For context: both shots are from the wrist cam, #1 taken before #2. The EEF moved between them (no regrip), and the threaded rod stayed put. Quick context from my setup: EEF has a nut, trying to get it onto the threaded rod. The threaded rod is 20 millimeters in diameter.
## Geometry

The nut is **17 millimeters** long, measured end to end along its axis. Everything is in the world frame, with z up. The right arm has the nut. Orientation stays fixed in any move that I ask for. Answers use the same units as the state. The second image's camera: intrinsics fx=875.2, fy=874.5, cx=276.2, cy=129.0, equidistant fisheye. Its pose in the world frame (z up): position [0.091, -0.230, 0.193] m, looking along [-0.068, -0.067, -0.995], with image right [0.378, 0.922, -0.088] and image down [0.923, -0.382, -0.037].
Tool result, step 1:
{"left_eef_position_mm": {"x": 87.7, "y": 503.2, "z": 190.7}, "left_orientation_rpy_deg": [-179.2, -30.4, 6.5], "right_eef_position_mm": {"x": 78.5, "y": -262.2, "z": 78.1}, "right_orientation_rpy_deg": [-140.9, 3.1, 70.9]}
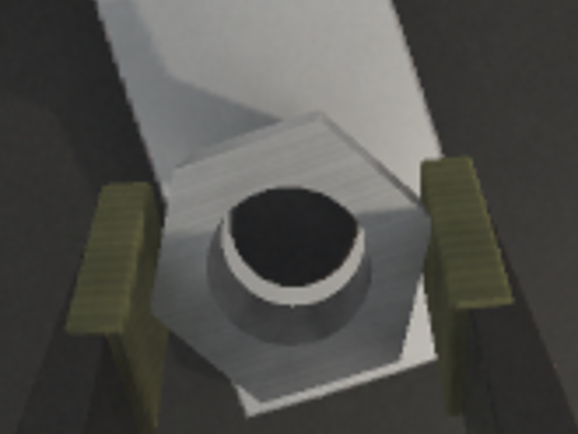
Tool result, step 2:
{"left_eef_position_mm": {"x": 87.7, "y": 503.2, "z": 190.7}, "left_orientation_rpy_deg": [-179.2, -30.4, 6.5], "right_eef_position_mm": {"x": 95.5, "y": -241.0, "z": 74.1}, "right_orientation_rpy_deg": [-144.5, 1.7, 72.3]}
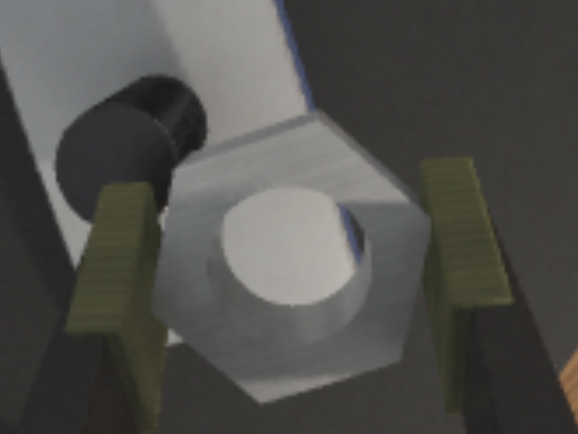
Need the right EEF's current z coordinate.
74.1 mm
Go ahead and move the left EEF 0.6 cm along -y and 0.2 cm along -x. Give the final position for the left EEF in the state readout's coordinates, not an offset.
{"x": 85.7, "y": 497.2, "z": 190.7}
